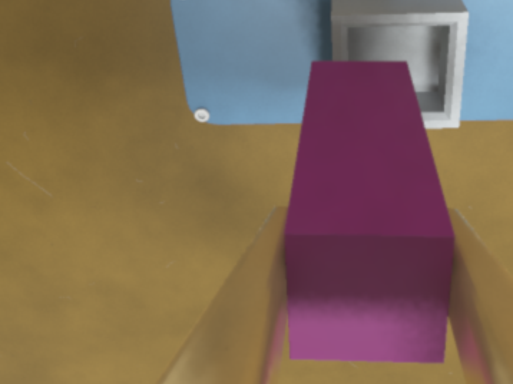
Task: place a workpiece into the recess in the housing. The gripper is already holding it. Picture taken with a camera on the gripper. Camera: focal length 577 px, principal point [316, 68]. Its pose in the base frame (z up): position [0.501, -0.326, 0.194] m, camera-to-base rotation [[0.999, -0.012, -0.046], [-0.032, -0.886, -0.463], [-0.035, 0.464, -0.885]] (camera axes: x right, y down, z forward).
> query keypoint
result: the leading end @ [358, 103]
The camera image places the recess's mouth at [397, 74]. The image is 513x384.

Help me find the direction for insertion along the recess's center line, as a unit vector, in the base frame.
[0.00, 0.00, -1.00]
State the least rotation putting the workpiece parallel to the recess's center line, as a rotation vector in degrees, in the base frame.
[6, 1, 0]
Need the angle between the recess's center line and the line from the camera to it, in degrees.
29°
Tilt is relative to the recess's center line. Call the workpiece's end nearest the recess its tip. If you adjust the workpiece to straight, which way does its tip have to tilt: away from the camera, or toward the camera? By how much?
Toward the camera, 6 degrees
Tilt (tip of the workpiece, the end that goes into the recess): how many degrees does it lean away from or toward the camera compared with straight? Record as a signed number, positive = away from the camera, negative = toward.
6°
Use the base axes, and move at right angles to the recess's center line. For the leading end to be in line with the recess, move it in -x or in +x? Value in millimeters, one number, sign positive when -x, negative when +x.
-13.4
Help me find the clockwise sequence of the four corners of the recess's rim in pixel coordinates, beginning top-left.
[347, 30], [451, 27], [444, 115], [349, 117]
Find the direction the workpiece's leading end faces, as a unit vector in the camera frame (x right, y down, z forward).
[0.05, -0.37, 0.93]
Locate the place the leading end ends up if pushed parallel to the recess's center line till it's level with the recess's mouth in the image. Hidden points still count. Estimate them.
[357, 77]
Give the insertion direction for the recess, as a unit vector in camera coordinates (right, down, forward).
[0.04, -0.46, 0.88]
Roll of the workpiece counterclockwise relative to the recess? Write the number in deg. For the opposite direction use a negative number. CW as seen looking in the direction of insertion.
-1
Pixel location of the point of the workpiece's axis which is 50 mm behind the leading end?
[362, 198]
